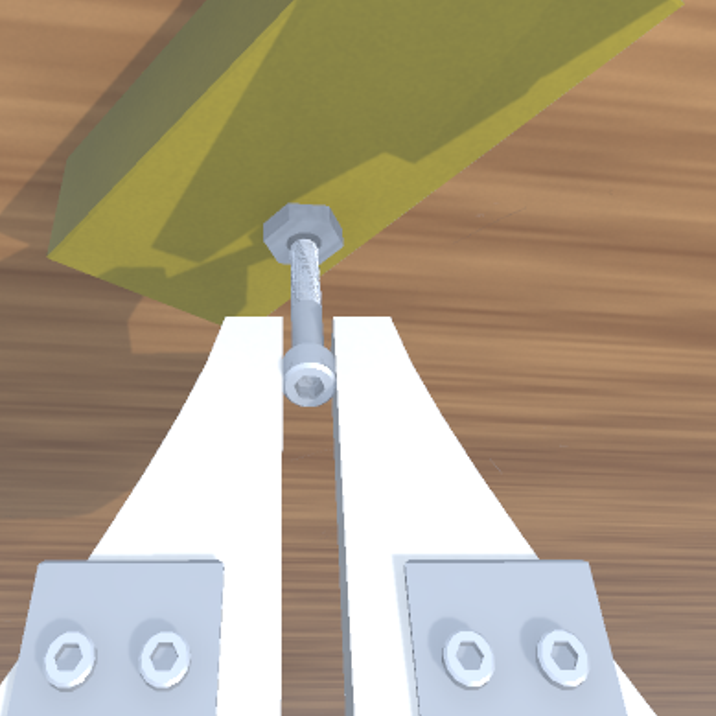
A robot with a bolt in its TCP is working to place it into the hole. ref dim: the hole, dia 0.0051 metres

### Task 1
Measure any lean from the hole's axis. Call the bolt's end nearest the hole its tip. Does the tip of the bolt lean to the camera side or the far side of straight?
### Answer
It leans to the far side, by 22°.
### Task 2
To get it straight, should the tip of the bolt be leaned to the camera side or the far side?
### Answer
Lean it 22° to the camera side.
